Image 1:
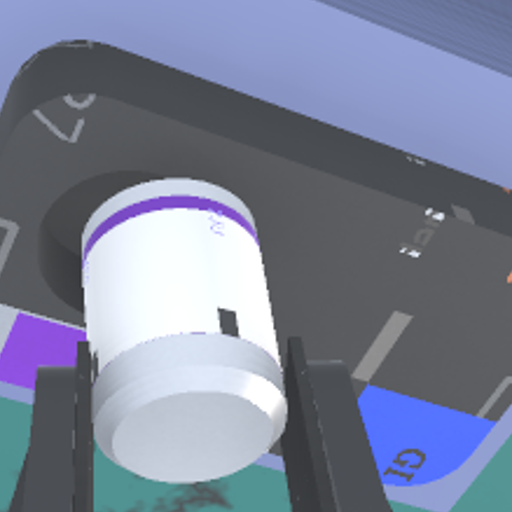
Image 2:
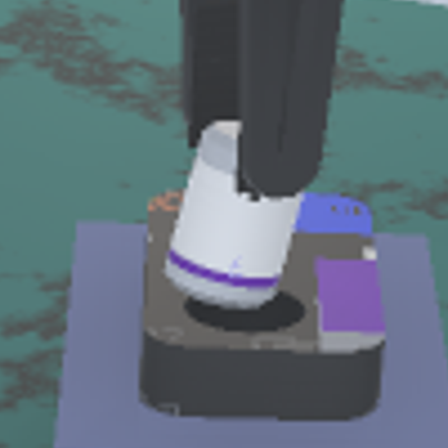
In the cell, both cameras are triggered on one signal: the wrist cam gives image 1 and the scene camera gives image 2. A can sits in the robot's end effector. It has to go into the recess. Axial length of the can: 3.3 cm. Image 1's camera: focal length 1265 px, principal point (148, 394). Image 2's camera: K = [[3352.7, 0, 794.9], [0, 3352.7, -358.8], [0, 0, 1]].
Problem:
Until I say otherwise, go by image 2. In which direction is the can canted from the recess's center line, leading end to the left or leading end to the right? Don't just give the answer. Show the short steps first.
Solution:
Leading end at (217, 291)
20 mm back along its center line: (243, 196)
If it were straight, that would be at (224, 197)
The difference has a component of 18.7 px to the right
At about 5.05 px/mm, that's 18.7 / 5.05 = 3.7 mm
Its back end leans asin(3.7 / 20) = 11° that way, so its leading end points to the left
=> left
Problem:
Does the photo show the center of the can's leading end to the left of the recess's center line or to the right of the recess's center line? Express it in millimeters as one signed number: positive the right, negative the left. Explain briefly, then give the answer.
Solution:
Leading end at (217, 291), recess at (245, 308)
Gap along the axis ≈ 2.1 mm
Pushed straight in, it lands at (216, 300)
Its miss has a component of 29.7 px to the left
Scale that way ≈ 5.04 px/mm
Offset = 29.7 / 5.04 = 5.9 mm
=> -5.9
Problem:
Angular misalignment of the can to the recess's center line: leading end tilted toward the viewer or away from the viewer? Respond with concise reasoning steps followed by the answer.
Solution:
If it were straight, the can would be seen about 67° from end-on
It's seen about 74° from end-on
Its back end leans 74 - 67 = 7° away from the viewer, so its leading end points toward the viewer
=> toward
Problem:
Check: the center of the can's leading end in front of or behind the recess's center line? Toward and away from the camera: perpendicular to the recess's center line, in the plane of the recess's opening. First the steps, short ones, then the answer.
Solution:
Image 2: leading end at (217, 291), recess at (245, 308)
Image 1: leading end at (167, 231), recess at (127, 249)
Let g be the gap along the axis, d the offset away from image 2's camera, and s the offset to the right in image 2
s ≈ -5.9 mm
In image 2 it looks 3.1 mm out along the axis: 0.92 g + 0.39 d = 3.1
In image 1 it looks 5.4 mm across the axis (right is positive): 0.88 d - 0.47 s = 5.4
Solving: g = 2.1 mm, d = 3.0 mm
=> behind
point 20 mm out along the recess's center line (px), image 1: (134, 344)
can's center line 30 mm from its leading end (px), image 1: (190, 419)
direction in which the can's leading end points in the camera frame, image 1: [-0.08, -0.80, 0.59]
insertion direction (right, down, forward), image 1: [-0.06, -0.66, 0.75]
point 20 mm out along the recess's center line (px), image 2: (253, 214)
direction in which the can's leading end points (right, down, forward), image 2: [-0.28, 0.96, 0.05]
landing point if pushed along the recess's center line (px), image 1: (166, 222)
